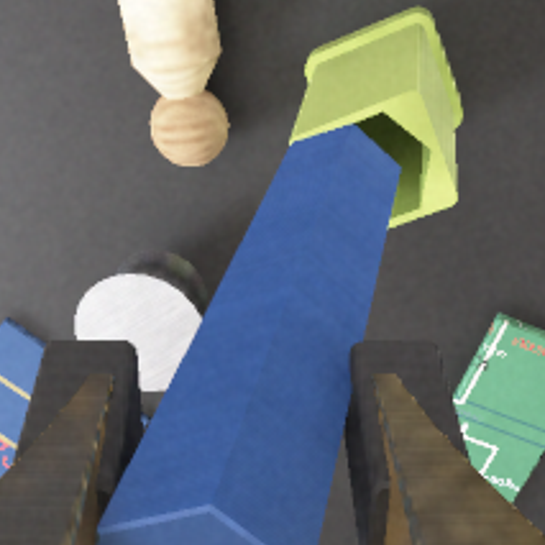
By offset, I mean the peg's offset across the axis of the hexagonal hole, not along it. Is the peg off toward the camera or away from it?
toward
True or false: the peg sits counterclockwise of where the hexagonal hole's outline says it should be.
False.
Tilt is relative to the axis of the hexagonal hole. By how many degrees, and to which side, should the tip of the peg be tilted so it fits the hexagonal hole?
3° to the left
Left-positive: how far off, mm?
5.6 mm
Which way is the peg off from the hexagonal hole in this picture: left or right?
left
